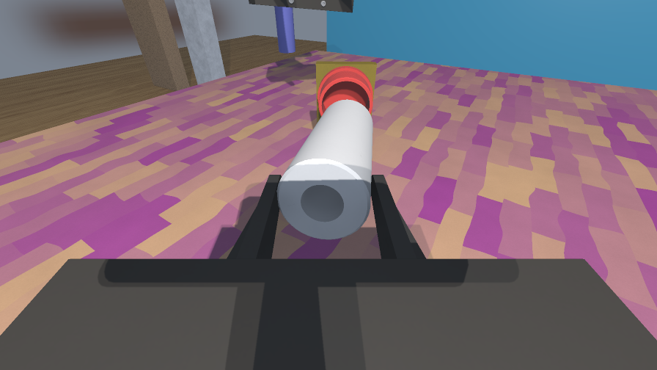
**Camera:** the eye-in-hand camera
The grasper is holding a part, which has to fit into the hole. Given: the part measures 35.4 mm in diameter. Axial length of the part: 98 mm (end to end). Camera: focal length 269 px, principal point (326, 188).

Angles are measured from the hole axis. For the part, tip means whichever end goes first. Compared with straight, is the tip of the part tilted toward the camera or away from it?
The tip is tilted 8° away from the camera.
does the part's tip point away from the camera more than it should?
yes
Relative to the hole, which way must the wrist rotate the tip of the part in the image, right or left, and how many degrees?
Left, 6 degrees
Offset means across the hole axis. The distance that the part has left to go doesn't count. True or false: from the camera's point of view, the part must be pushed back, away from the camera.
False
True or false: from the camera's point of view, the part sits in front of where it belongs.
False
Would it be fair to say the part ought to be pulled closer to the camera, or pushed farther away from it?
pulled
